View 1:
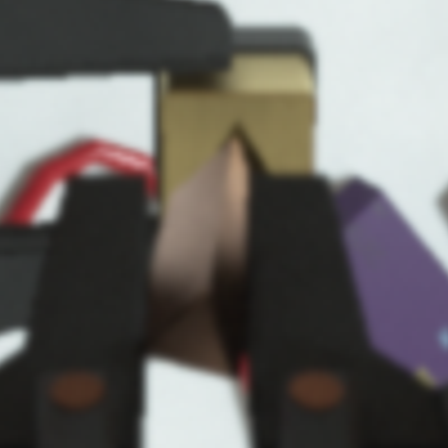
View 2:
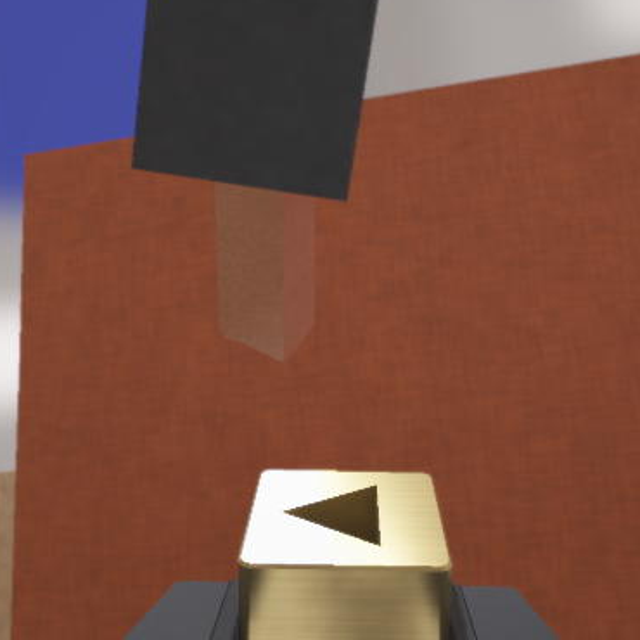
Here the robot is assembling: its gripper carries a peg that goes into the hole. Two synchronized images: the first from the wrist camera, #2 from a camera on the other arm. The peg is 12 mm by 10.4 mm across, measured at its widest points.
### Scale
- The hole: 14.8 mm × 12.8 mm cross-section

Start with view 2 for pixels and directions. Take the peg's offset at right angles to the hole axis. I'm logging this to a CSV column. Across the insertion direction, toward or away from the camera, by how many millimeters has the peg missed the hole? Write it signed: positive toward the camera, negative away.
2.1
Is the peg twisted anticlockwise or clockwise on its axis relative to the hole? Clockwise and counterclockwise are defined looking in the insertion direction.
Clockwise
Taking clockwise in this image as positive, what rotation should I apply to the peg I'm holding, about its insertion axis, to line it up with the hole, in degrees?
-13.9°
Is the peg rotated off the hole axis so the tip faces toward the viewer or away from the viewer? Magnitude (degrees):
Away, 5.2°
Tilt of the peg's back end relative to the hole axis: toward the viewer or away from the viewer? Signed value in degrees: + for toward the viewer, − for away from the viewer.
+5.2
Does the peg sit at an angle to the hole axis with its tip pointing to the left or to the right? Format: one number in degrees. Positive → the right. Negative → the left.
+0.6
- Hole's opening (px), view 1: [237, 173]
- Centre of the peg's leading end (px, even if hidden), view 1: [222, 181]
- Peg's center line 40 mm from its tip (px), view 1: [193, 334]
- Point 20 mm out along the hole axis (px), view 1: [241, 233]
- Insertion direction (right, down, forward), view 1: [0.00, -0.41, 0.91]
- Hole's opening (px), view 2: [345, 512]
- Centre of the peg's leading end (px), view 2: [273, 343]
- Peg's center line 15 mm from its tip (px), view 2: [271, 223]
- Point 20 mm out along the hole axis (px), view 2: [347, 364]
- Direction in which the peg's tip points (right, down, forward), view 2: [-0.01, 0.97, 0.23]
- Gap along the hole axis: 23.3 mm
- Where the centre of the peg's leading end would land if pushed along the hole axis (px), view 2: [273, 522]
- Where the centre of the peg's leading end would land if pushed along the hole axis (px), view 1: [219, 115]
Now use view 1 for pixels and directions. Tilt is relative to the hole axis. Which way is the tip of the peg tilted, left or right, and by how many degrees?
Right, 5.2 degrees
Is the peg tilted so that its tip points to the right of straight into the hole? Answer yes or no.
yes
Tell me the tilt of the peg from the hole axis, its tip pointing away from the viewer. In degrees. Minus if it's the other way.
+0.6
